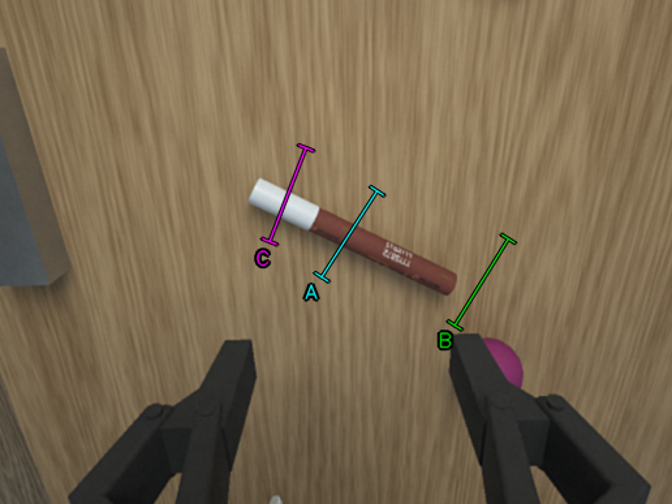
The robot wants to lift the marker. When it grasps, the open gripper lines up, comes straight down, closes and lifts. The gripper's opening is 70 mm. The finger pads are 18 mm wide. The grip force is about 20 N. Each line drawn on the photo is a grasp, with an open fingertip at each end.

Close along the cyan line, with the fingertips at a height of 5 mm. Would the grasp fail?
No
